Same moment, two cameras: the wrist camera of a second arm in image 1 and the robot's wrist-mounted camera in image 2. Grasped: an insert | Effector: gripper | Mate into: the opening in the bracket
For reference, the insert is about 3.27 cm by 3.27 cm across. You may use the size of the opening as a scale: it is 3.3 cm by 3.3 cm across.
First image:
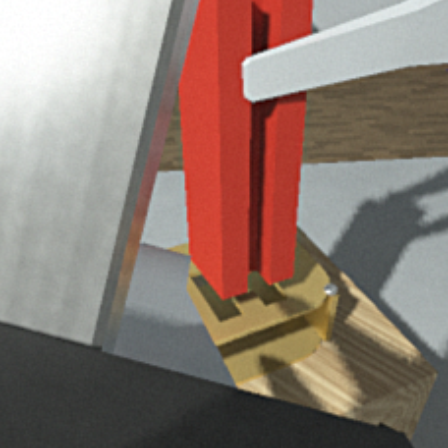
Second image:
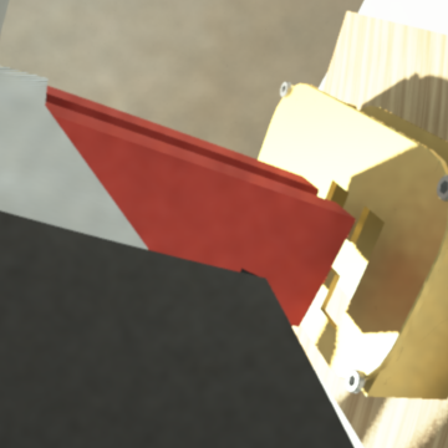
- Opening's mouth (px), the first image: (237, 286)
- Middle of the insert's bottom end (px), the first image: (239, 269)
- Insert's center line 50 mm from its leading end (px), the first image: (240, 161)
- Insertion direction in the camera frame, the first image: [0.00, 0.73, 0.68]
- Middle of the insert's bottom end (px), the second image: (305, 248)
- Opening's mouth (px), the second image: (335, 251)
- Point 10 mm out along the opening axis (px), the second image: (306, 245)
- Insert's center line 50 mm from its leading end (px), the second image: (145, 199)
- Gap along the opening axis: 10 mm
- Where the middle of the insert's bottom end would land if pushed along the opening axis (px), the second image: (334, 254)
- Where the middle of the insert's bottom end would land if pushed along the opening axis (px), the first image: (239, 287)
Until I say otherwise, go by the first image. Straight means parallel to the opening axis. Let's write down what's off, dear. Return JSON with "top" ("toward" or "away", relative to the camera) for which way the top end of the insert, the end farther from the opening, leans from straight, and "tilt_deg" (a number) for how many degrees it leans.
{"top": "away", "tilt_deg": 5}
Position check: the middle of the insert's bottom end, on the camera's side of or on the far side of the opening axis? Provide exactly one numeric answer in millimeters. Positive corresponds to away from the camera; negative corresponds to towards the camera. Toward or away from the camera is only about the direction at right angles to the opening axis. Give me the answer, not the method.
-1
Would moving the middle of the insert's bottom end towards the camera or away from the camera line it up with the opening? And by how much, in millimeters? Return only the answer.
Away, 1 mm
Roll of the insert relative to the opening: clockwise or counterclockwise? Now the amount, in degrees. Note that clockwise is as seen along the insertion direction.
Counterclockwise, 1°
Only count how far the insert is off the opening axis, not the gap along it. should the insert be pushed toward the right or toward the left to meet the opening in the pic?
toward the left
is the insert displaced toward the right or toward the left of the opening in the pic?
toward the right
